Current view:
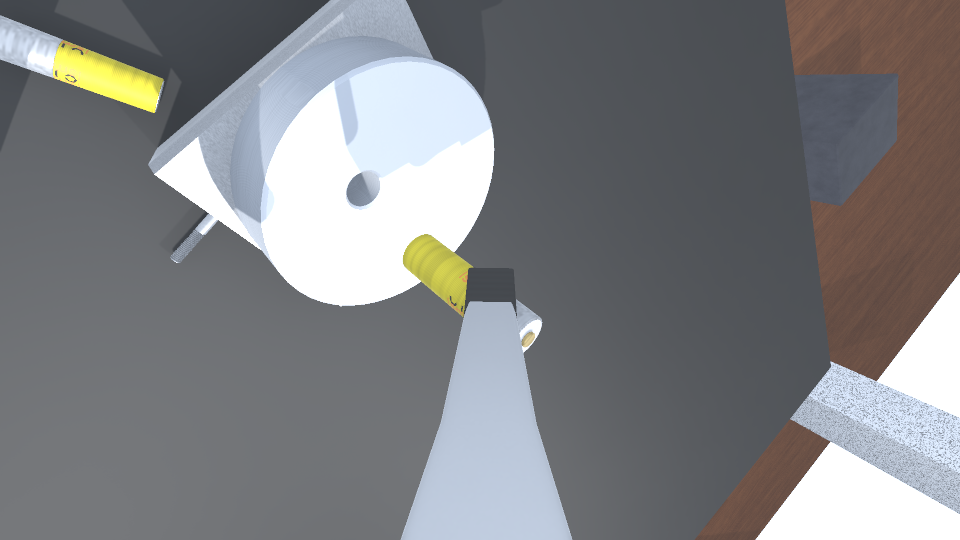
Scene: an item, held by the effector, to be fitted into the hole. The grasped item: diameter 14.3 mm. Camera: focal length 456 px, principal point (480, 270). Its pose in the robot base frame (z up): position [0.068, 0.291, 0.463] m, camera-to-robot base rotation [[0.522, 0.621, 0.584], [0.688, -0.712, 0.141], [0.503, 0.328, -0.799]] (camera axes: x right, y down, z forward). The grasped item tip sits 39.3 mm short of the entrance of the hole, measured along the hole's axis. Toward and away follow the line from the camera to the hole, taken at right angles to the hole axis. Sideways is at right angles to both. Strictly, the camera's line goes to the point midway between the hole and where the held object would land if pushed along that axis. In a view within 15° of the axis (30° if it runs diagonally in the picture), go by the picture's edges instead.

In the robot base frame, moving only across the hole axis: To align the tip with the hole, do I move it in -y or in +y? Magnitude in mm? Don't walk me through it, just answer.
4.3 mm +y
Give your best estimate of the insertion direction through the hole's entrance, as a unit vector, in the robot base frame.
[-0.35, 0.00, -0.94]
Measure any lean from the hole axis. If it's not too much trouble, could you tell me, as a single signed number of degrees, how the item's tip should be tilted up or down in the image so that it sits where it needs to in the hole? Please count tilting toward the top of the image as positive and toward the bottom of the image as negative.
+2°
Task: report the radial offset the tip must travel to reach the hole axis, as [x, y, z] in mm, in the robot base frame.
[-1.8, 4.3, 0.7]
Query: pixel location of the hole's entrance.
(365, 190)
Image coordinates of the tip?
(418, 251)
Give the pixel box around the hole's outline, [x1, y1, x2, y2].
[347, 172, 381, 207]
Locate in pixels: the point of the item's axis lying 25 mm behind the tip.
(467, 291)
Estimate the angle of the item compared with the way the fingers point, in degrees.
47
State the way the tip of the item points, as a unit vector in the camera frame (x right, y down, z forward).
[-0.69, -0.51, 0.52]
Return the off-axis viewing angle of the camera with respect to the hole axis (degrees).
40
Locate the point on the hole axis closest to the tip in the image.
(425, 240)
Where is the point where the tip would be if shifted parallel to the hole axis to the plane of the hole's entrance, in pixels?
(359, 200)
